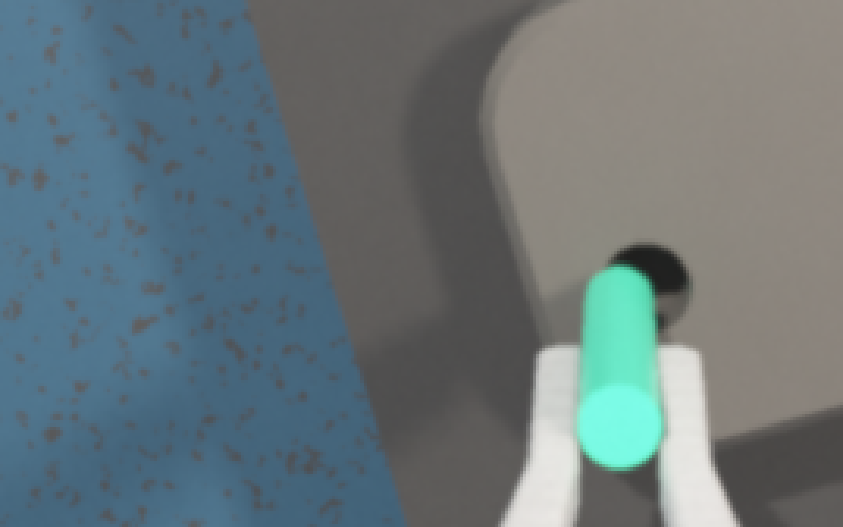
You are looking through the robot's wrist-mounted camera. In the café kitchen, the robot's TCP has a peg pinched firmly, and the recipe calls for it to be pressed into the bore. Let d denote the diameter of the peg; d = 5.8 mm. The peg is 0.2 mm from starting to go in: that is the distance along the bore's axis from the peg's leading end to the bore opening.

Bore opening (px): (645,288)
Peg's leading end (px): (619,300)
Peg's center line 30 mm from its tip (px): (619,424)
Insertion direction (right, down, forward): [0.04, -0.03, 1.00]
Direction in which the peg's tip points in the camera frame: [0.02, -0.03, 1.00]
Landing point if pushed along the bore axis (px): (619,299)
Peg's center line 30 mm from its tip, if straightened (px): (612,425)
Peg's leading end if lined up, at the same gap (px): (645,288)

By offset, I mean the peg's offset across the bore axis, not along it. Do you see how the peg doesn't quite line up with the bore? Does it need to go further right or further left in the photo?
It needs to go further right.

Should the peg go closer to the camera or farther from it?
Closer

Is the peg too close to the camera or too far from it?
Too far
